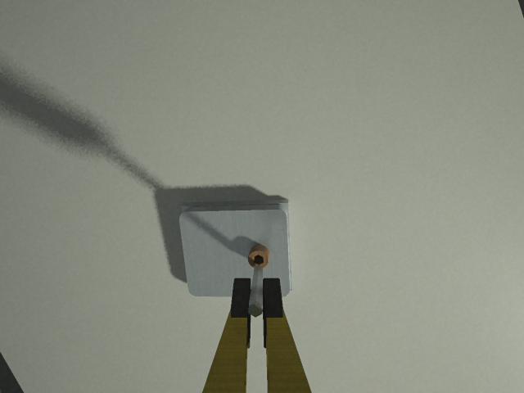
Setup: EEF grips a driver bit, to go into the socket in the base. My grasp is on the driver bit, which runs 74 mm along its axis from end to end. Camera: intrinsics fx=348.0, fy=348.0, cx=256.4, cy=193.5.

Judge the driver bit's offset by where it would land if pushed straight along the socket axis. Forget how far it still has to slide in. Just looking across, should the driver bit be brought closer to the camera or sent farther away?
closer
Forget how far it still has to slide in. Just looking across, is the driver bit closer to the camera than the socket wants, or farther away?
farther away
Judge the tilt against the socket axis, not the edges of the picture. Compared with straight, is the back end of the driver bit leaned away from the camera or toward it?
Toward the camera
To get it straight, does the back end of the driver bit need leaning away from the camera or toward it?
Away from the camera
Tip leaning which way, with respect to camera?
Away from the camera.
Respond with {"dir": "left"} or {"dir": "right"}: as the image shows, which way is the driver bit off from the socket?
{"dir": "right"}
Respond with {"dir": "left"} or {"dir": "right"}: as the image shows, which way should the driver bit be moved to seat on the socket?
{"dir": "left"}
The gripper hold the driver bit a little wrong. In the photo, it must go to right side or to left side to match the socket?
Left side
